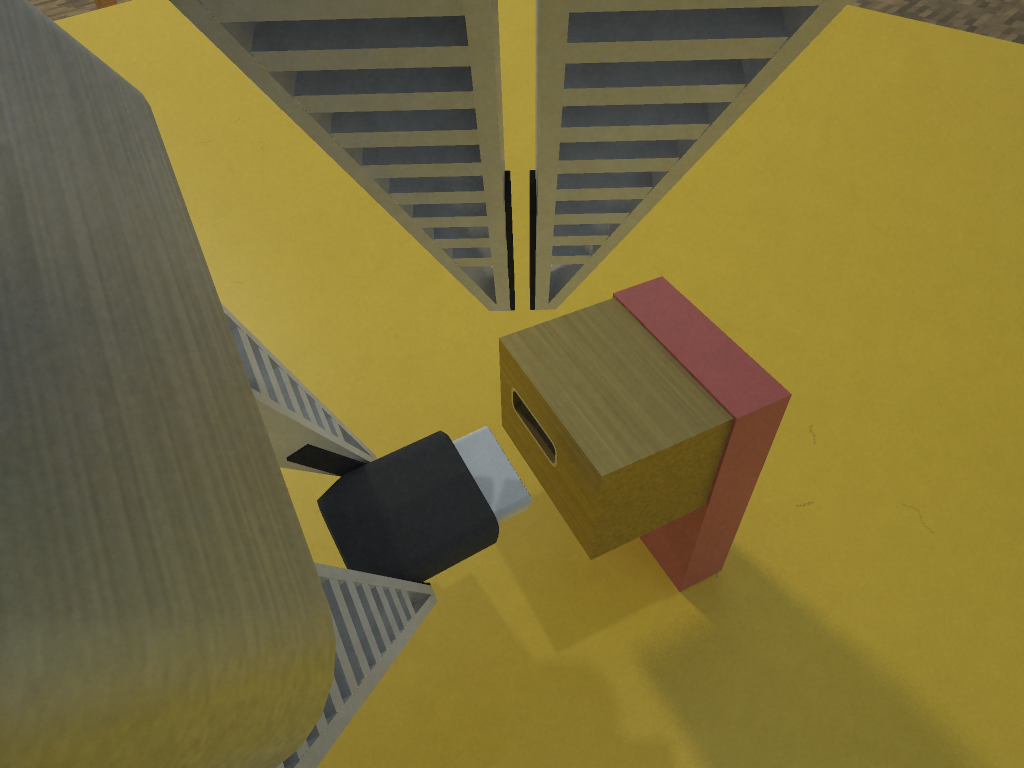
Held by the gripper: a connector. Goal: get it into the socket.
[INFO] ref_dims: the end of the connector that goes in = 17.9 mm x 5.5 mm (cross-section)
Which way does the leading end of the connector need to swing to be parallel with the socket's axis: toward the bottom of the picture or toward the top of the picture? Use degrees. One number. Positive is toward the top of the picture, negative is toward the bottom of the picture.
-4
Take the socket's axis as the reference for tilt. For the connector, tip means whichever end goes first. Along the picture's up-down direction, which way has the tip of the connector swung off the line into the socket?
Upward
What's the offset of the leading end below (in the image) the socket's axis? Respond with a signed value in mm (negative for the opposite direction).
5.4
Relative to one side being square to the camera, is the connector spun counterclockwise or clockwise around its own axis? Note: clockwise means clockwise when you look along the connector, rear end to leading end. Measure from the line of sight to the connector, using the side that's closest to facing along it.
Counterclockwise
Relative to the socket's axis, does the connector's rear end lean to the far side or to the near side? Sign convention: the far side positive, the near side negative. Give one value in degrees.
-2
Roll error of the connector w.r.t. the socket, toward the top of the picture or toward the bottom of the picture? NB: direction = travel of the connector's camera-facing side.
Down
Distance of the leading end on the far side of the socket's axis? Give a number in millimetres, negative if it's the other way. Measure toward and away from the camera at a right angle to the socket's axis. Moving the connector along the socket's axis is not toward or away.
-3.7
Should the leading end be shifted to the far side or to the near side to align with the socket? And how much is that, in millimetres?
3.7 mm to the far side
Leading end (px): (507,465)
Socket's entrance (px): (533,426)
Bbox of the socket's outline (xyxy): [513, 387, 555, 466]
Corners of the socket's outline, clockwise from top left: (513,387), (555,447), (554,466), (513,406)
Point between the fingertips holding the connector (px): (395,530)
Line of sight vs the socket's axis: 72°
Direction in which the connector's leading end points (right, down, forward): [0.85, -0.38, 0.35]
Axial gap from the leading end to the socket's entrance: 9.2 mm
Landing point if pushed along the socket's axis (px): (548,448)
